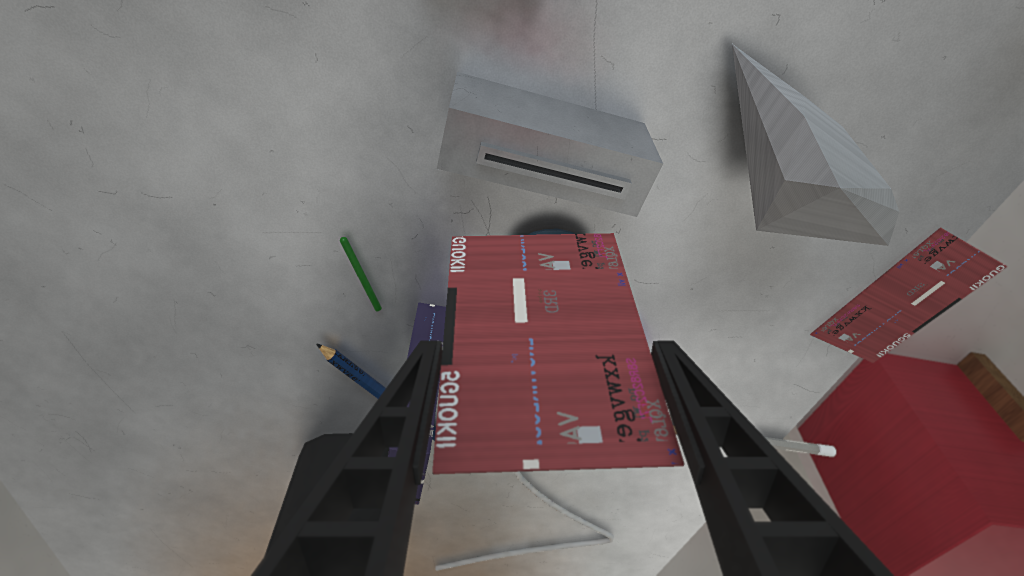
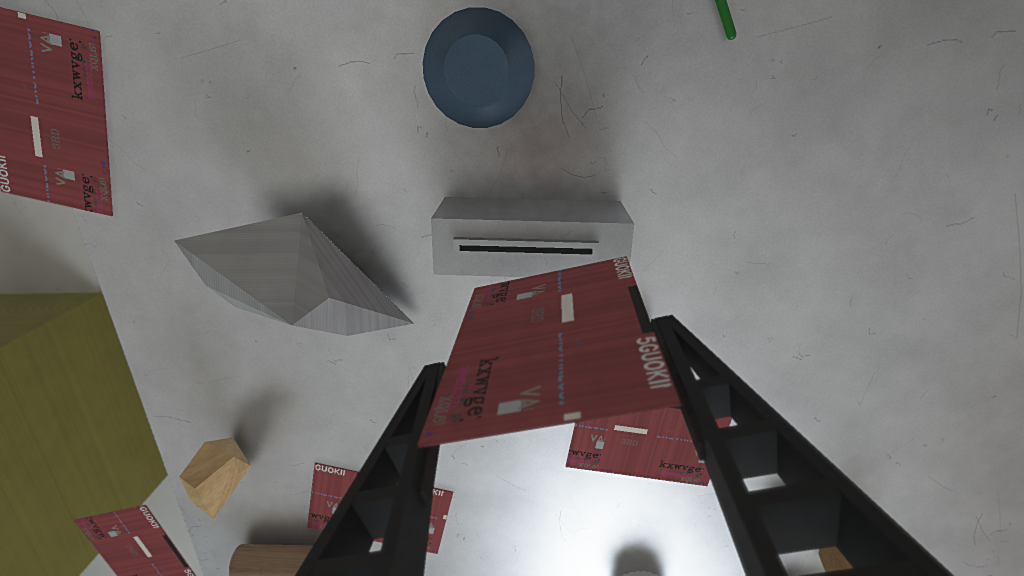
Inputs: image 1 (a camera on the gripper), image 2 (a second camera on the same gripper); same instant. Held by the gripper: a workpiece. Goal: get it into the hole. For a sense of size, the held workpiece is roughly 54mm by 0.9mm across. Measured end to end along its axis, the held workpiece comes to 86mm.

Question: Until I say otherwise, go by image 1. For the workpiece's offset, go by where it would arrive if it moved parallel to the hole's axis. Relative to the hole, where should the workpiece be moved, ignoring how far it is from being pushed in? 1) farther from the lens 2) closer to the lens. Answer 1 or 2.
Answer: 2
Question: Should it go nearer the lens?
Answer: Yes
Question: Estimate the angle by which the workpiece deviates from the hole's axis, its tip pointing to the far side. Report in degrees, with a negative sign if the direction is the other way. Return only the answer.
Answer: -1
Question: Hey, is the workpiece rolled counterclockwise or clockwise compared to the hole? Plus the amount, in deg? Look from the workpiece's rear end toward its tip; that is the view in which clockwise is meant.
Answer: counterclockwise, 15 degrees
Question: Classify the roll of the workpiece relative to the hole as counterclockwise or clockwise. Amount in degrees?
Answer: counterclockwise, 15 degrees
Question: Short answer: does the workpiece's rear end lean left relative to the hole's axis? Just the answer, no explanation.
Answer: no
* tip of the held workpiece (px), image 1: (533, 235)
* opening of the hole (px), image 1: (555, 173)
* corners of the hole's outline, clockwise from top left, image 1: (485, 153), (623, 187), (620, 193), (484, 159)
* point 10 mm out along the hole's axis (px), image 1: (556, 186)
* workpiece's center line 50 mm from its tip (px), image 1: (545, 345)
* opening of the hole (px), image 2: (525, 249)
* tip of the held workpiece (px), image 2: (549, 273)
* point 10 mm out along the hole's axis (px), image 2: (525, 257)
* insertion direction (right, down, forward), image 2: [0.04, -0.39, 0.92]
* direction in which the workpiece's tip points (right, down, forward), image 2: [0.08, -0.38, 0.92]
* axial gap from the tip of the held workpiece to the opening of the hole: 38.5 mm
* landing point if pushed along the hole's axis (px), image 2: (546, 239)
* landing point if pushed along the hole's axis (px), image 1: (530, 179)
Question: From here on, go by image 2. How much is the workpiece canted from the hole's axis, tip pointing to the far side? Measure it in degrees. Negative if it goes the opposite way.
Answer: 0
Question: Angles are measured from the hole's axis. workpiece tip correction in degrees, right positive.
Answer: -2
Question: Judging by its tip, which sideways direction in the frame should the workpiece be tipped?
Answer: Left
